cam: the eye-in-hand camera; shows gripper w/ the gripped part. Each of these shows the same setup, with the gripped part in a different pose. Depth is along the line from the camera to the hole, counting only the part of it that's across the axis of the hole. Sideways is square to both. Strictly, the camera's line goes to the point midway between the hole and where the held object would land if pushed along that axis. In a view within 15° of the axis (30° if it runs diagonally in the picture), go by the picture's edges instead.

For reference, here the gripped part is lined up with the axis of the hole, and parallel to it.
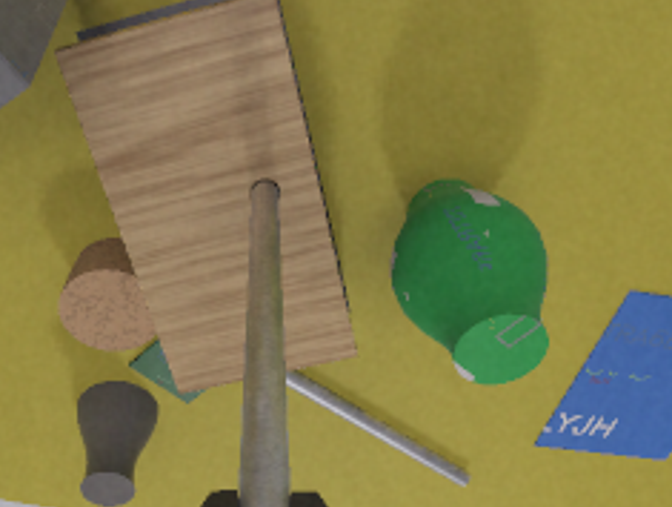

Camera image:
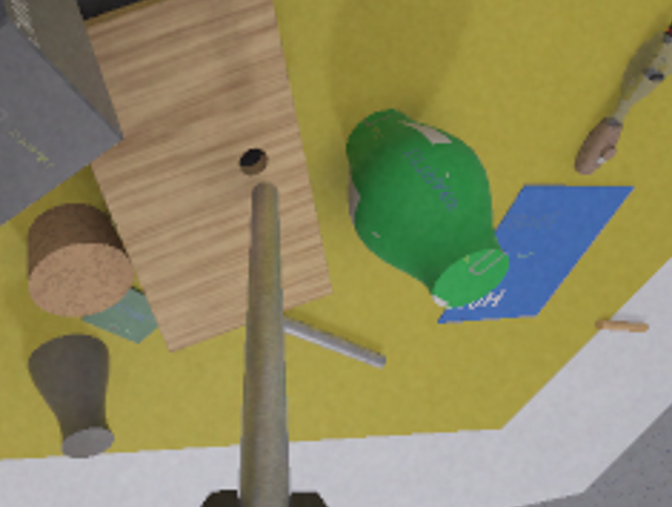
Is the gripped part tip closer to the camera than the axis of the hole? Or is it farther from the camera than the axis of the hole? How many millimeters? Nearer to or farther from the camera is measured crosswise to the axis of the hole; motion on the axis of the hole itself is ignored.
4 mm farther
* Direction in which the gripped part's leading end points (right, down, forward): [0.02, -0.49, 0.87]

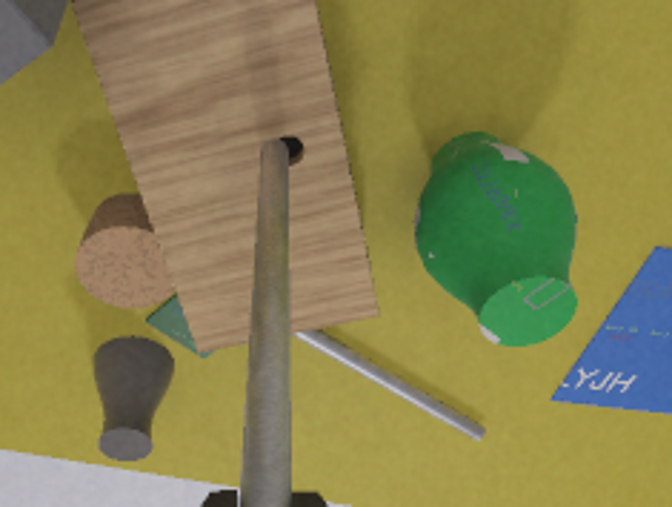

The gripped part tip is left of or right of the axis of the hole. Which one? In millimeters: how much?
4 mm left

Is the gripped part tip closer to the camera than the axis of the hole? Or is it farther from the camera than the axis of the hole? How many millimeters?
0 mm
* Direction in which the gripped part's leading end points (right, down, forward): [0.04, -0.57, 0.82]

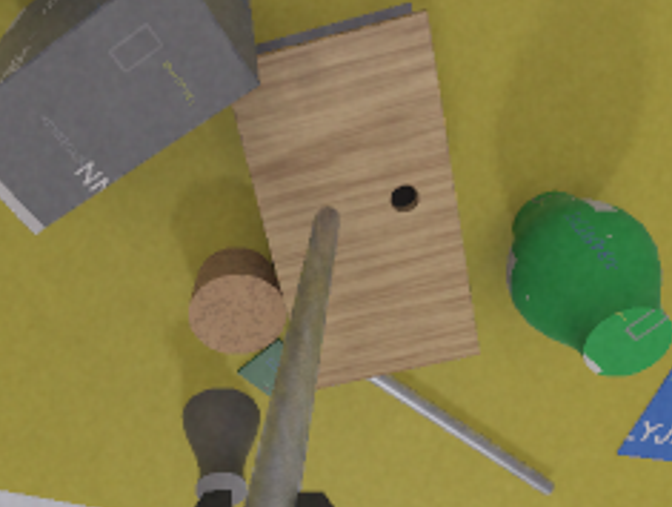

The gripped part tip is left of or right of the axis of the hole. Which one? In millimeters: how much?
23 mm left
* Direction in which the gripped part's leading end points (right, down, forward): [0.15, -0.43, 0.89]

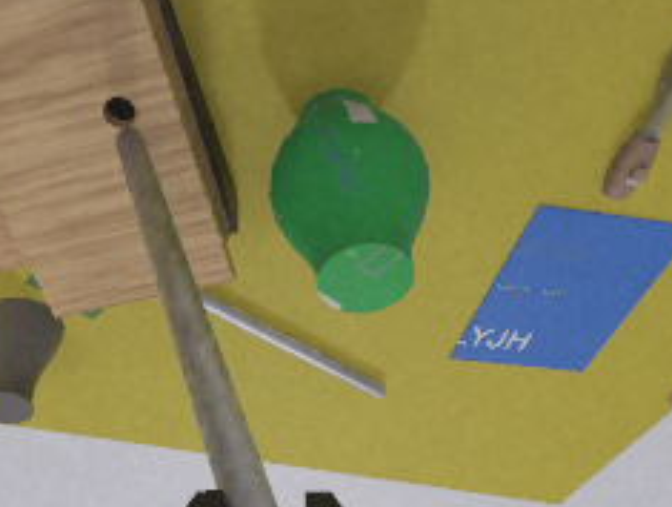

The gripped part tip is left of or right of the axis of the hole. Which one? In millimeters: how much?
5 mm right

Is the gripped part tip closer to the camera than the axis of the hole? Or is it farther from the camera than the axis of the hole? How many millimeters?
5 mm farther
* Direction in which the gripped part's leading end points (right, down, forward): [-0.25, -0.58, 0.77]

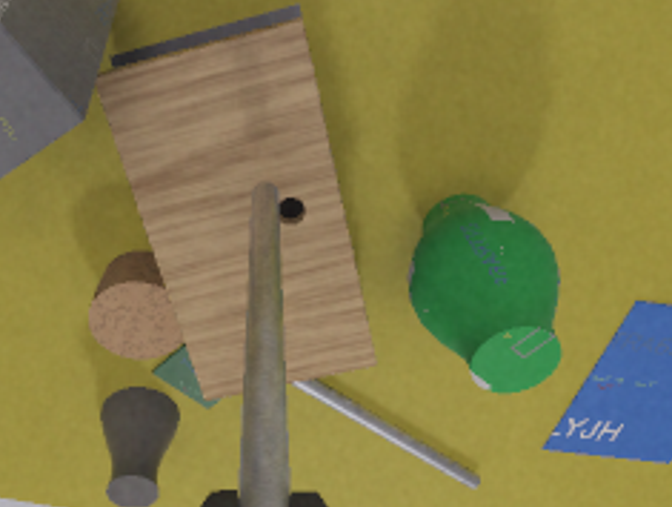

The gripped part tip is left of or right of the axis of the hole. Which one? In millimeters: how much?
7 mm left

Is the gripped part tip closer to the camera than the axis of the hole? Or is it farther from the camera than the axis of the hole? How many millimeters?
9 mm closer
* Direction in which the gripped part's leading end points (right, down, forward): [0.02, -0.49, 0.87]

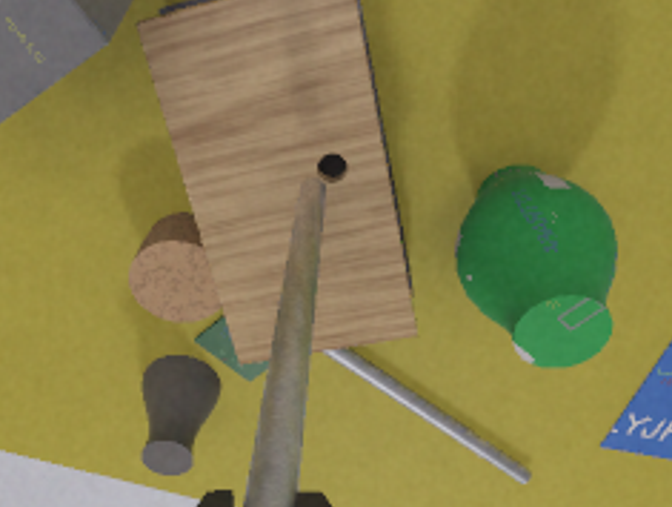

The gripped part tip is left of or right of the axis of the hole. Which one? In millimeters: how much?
5 mm left

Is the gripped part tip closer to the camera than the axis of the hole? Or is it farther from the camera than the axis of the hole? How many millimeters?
4 mm farther
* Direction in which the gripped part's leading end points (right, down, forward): [0.12, -0.49, 0.86]

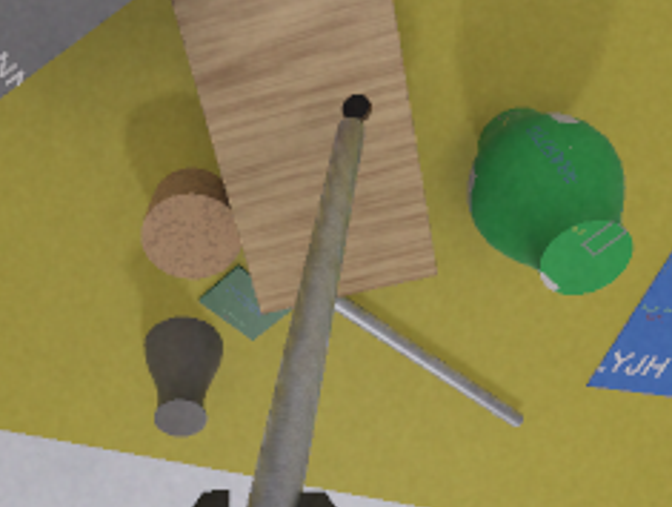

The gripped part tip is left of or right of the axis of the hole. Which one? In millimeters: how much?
4 mm left

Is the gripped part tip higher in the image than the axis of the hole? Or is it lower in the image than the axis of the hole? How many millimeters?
0 mm
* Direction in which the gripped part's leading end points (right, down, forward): [0.18, -0.60, 0.78]
